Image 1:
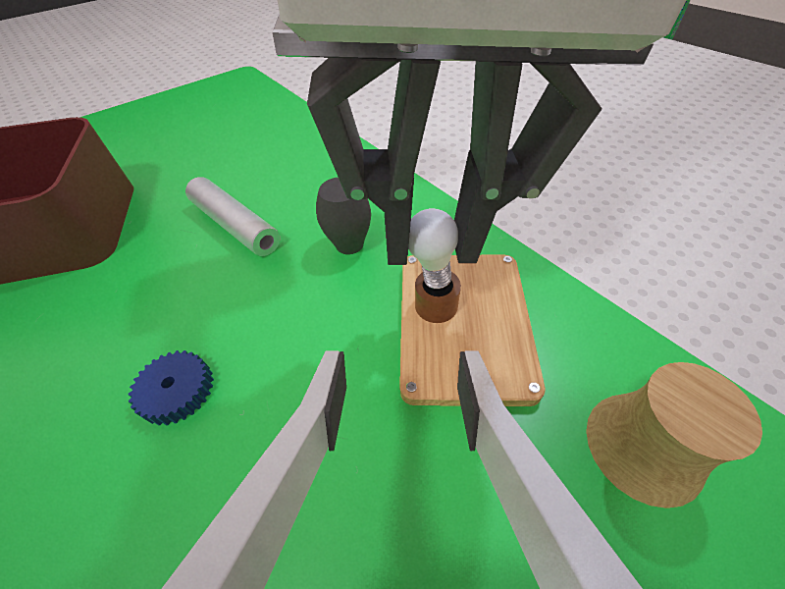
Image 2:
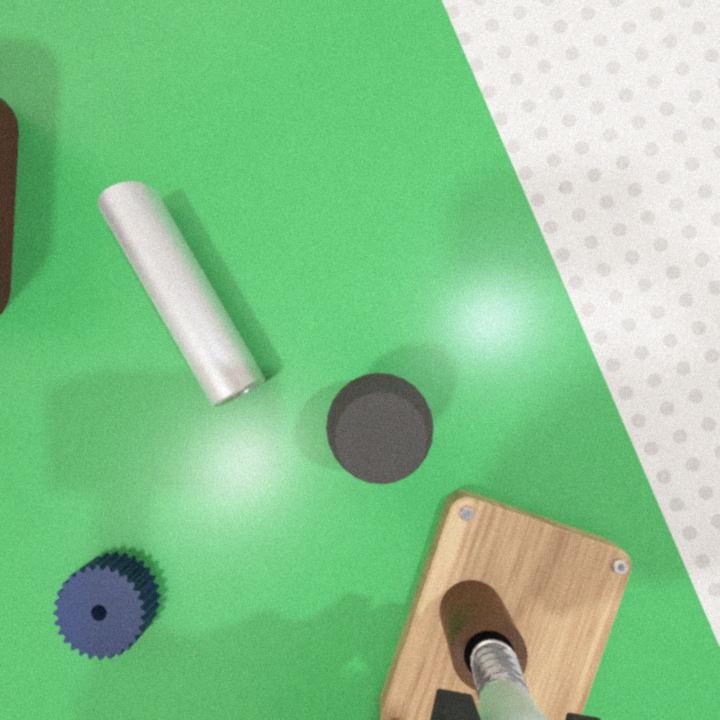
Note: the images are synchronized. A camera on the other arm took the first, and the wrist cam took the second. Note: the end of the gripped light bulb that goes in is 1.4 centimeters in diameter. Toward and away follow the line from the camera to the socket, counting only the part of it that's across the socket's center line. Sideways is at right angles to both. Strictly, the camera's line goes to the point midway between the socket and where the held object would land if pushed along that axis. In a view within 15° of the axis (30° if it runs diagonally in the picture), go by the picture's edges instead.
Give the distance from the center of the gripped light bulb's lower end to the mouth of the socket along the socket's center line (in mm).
3.3
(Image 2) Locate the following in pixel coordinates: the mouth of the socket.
(489, 655)
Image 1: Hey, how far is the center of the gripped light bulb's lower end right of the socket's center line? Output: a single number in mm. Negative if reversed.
-0.1
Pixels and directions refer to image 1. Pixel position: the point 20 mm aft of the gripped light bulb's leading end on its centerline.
(433, 250)
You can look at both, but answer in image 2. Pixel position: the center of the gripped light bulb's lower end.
(494, 662)
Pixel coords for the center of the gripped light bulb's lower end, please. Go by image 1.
(438, 278)
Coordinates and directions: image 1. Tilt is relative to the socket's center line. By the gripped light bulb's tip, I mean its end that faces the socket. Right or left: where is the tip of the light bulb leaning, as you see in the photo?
right
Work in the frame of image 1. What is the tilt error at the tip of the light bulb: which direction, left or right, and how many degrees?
Right, 8.2°
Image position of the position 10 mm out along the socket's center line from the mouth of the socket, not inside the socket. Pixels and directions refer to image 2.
(502, 688)
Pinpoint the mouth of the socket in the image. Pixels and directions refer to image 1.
(437, 284)
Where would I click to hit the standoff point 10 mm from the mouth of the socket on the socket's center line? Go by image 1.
(438, 271)
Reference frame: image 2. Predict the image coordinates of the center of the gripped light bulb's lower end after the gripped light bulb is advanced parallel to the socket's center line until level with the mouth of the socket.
(490, 652)
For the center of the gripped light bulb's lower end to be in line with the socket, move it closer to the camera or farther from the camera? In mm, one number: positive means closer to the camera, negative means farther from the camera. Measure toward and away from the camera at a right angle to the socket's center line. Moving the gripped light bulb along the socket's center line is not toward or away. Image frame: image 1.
1.1
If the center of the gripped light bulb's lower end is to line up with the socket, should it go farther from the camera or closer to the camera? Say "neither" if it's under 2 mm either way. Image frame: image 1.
neither
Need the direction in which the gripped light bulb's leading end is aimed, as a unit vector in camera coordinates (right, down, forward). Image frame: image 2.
[0.17, 0.04, 0.98]
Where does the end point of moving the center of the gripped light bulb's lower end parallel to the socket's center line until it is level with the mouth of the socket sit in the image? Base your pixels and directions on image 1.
(437, 283)
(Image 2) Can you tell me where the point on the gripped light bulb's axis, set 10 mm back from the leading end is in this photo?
(503, 694)
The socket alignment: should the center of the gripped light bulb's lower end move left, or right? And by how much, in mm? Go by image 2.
0.7 mm left
